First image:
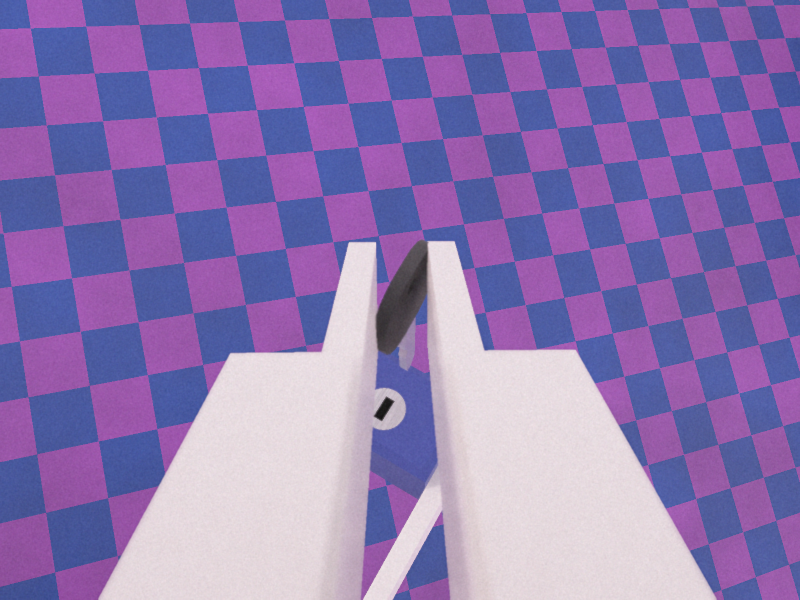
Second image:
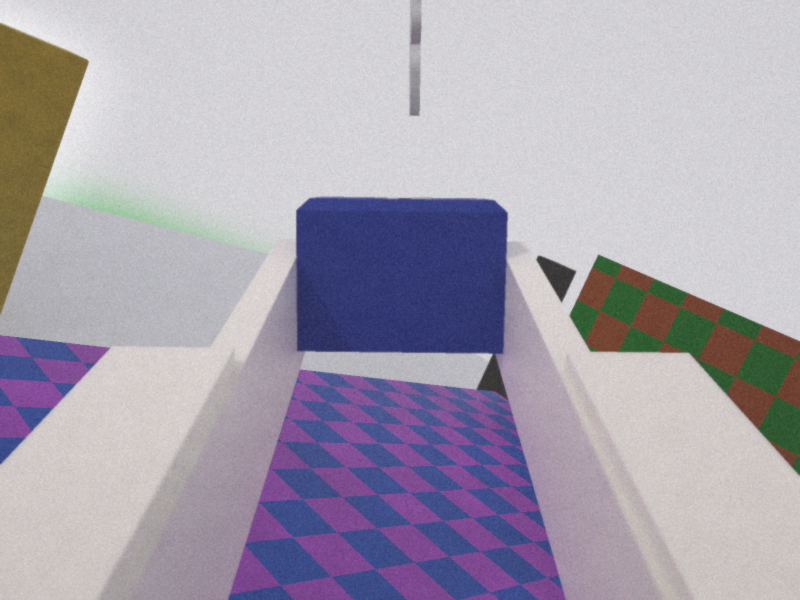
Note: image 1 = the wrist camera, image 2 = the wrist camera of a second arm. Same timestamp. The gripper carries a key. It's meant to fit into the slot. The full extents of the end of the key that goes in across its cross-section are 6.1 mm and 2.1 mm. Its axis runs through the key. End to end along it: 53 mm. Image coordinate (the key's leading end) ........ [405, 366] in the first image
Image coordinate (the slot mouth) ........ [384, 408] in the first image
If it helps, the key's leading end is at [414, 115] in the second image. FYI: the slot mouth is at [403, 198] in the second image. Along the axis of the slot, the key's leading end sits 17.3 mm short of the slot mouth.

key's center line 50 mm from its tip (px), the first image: [405, 278]
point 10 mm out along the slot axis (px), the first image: [383, 397]
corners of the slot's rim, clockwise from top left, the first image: [386, 396], [394, 401], [382, 421], [373, 416]
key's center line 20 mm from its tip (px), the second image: [415, 17]
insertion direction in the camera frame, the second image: [-0.01, 0.99, 0.15]
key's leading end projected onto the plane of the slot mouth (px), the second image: [413, 197]
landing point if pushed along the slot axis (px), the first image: [405, 388]
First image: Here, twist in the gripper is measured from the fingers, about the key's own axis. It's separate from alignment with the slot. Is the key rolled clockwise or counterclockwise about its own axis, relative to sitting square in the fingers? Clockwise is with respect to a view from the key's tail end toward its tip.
clockwise
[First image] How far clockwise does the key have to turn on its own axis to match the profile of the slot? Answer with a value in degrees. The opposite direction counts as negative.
3
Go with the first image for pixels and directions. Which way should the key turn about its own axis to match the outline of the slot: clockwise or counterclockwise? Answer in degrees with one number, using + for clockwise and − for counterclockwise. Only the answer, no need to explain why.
3
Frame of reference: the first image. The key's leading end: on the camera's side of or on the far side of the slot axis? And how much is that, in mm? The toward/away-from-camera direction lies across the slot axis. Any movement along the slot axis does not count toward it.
far side, 6 mm
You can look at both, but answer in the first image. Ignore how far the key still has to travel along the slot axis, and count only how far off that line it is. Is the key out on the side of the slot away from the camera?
Yes
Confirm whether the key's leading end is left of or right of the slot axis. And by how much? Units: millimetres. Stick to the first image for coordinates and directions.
right, 6 mm
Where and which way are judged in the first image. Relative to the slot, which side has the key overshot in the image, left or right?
Right
